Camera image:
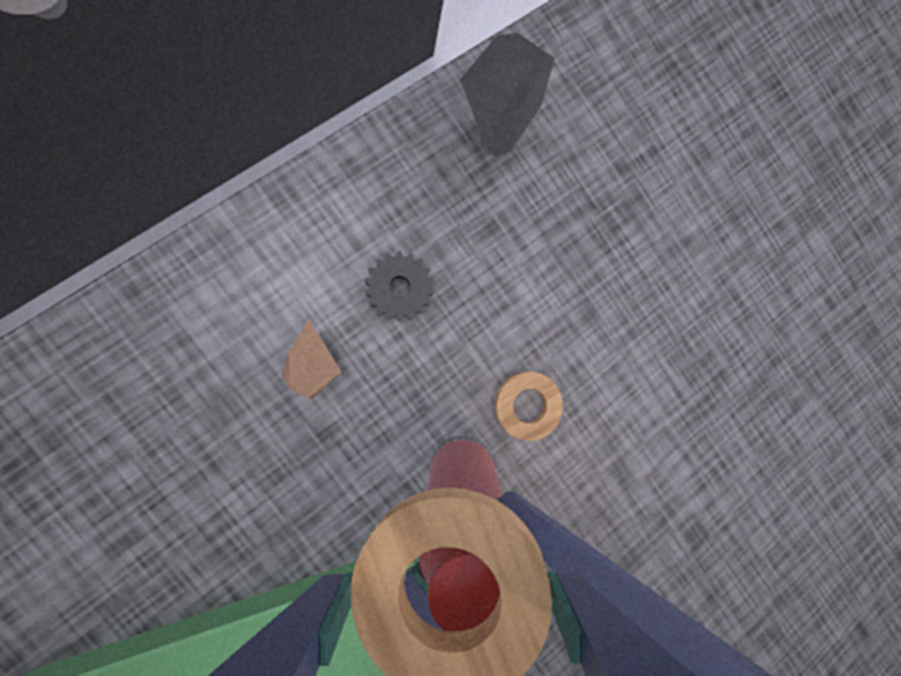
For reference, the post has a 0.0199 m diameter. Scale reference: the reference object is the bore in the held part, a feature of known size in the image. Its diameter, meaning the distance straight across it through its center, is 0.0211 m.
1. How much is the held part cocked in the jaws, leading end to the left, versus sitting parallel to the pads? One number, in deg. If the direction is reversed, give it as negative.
-5

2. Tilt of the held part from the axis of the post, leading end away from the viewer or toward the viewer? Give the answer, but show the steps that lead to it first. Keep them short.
Leading end at x=451, y=582
10 mm back along its center line: x=447, y=611
If it were straight, that would be at x=452, y=614
The difference has a component of 2.8 px toward the viewer
At about 5.08 px/mm, that's 2.8 / 5.08 = 0.6 mm
Its tail end leans asin(0.6 / 10) = 3° that way, so its leading end points away from the viewer
So: Away

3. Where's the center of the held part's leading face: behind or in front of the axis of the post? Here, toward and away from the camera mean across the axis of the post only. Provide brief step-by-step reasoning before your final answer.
Leading end at x=451, y=582, post at x=472, y=597
Gap along the axis ≈ 3.8 mm
Pushed straight on, it lands at x=451, y=571
Its miss has a component of 27.0 px toward the viewer
Scale that way ≈ 4.36 px/mm
Offset = 27.0 / 4.36 = 6.2 mm
So: In front
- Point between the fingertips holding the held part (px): x=450, y=584
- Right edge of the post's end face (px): x=515, y=595
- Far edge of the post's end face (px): x=473, y=640
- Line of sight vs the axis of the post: 34 degrees
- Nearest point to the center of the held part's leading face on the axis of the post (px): x=472, y=609
